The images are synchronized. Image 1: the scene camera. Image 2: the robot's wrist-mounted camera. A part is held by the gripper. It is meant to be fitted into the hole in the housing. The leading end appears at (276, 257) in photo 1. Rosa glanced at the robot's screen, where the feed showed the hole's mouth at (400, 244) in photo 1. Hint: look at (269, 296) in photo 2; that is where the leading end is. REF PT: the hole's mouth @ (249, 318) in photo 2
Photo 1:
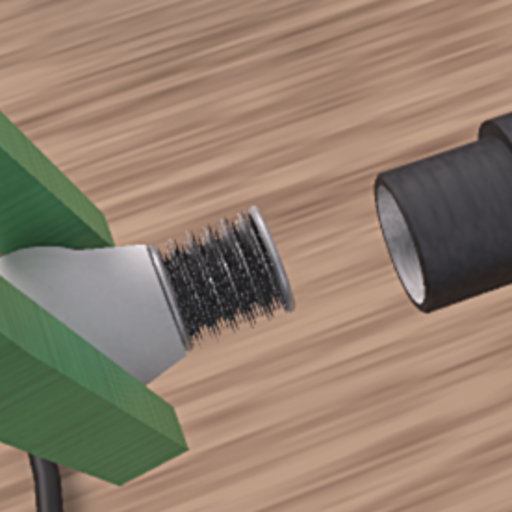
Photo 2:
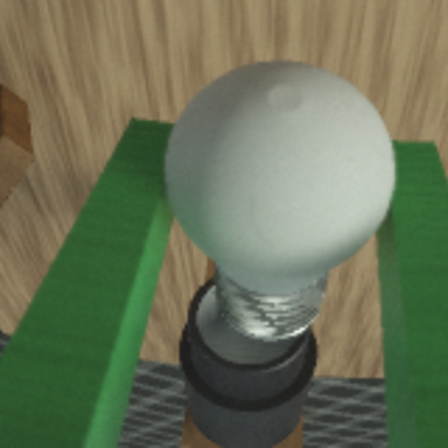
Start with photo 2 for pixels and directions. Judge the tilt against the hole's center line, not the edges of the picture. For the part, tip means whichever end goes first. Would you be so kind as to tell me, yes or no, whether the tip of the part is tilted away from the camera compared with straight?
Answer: No
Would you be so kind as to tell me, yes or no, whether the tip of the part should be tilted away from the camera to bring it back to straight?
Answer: Yes
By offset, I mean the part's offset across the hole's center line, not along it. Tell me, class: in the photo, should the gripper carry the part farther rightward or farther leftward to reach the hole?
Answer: It should carry it farther leftward.
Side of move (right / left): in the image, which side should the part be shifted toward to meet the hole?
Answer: Left
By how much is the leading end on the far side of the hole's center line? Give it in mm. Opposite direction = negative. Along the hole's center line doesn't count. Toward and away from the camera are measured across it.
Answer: -2
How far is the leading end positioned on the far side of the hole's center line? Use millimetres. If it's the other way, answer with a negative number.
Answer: -2
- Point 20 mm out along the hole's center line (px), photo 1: (244, 298)
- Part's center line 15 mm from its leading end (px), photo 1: (157, 302)
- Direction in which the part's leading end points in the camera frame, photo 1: [0.93, -0.35, 0.12]
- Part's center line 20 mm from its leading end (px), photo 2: (276, 216)
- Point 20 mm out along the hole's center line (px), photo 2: (251, 263)
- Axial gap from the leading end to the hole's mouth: 15 mm
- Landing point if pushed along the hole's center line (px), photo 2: (265, 334)
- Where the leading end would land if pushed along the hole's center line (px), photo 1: (392, 217)
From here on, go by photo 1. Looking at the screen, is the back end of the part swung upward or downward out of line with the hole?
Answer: downward
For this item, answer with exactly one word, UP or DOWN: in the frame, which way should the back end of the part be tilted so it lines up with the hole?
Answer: UP
